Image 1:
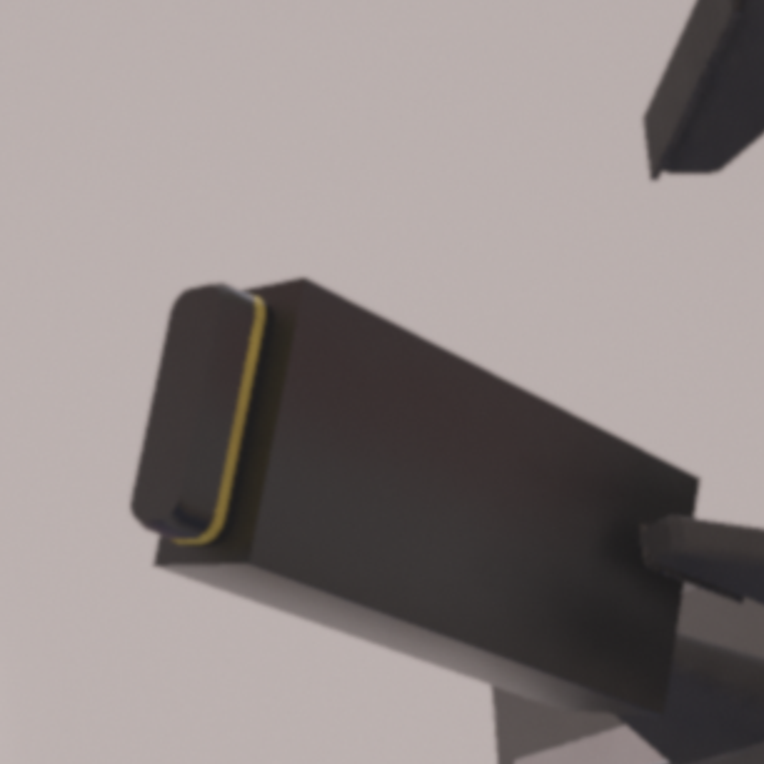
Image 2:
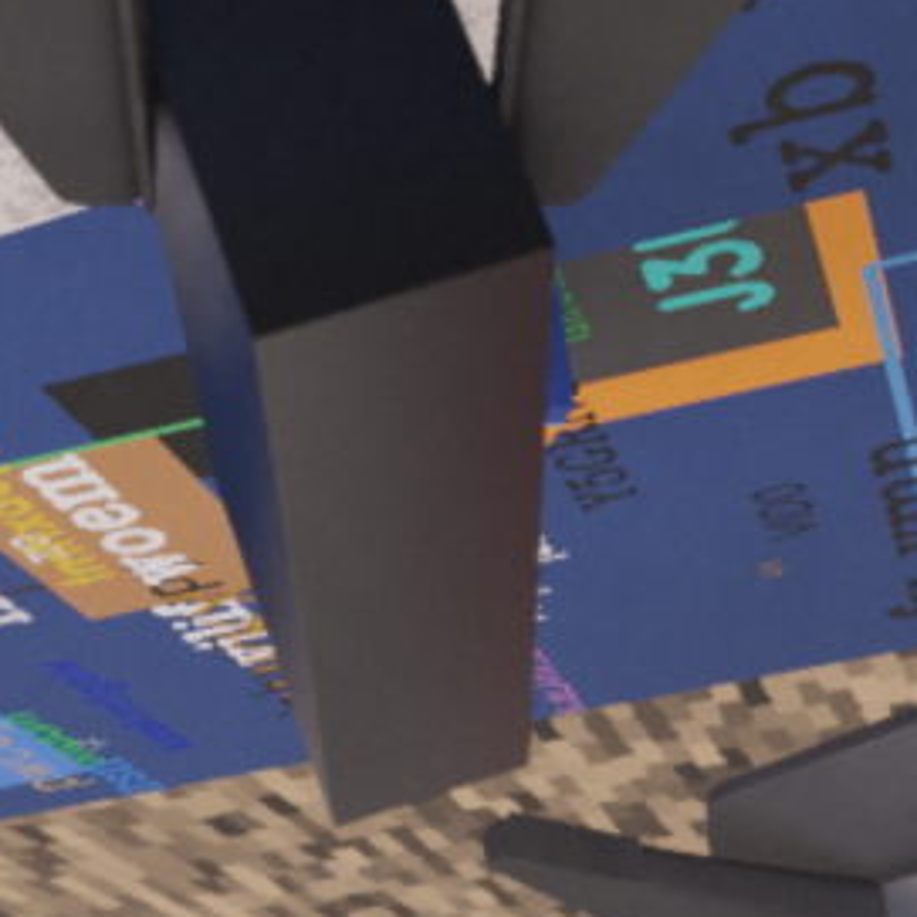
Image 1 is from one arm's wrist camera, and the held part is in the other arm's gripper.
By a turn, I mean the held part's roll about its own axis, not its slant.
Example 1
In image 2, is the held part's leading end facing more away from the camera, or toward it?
Away
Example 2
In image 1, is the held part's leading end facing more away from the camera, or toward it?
Toward
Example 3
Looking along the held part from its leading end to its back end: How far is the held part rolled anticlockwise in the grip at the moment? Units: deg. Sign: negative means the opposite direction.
-17.8
